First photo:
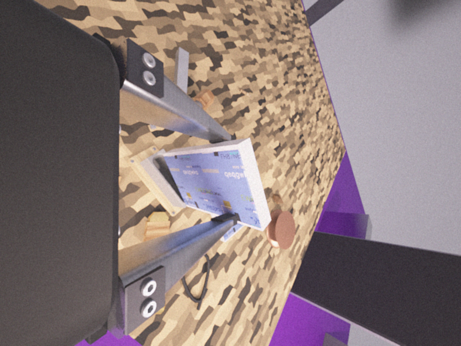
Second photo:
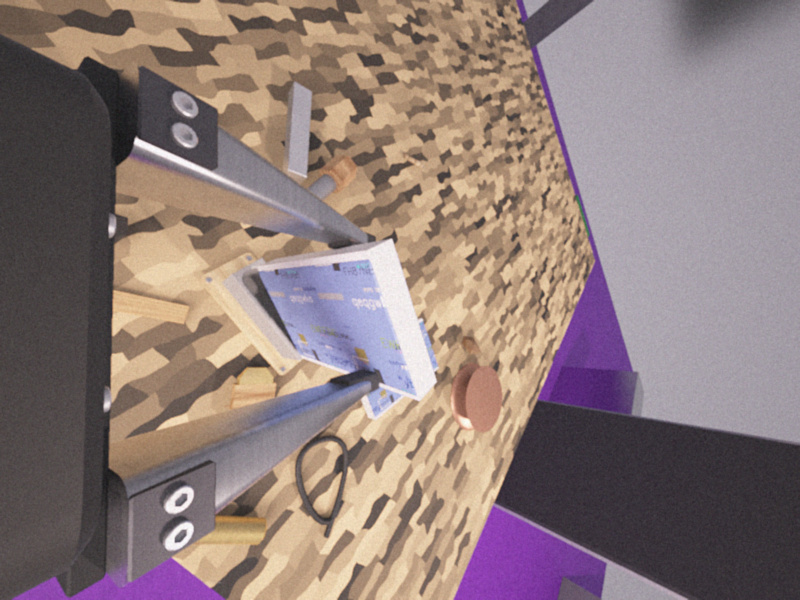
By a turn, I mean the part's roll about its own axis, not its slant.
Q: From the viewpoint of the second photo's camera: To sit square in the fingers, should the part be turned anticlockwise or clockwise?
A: clockwise

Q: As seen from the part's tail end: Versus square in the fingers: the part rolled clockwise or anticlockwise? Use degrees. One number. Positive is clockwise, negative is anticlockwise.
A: -28

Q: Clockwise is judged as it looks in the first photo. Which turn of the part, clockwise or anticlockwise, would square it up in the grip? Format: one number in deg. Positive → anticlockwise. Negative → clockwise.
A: -28

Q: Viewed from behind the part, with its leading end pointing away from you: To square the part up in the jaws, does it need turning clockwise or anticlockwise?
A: clockwise
